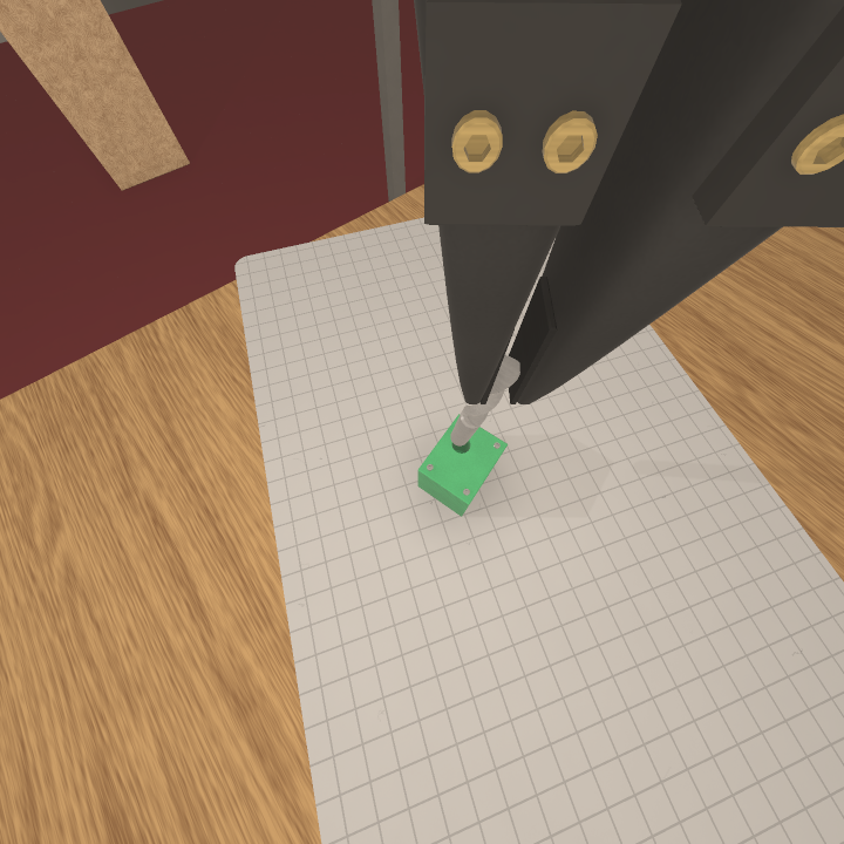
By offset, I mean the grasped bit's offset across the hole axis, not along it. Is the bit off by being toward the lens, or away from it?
Toward the lens, 5.2 mm.
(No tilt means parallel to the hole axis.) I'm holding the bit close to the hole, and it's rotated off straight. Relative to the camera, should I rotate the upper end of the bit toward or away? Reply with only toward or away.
away
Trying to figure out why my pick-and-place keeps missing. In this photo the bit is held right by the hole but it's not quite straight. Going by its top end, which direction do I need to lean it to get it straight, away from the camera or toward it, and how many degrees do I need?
Away from the camera, 10°
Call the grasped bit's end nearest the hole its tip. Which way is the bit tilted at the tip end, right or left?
Left
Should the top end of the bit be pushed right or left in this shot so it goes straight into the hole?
Left.
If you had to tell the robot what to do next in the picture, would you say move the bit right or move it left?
I'd say move it right.
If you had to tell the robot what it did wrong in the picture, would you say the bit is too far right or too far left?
I'd say it's too far left.
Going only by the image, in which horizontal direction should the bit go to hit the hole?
Rightward
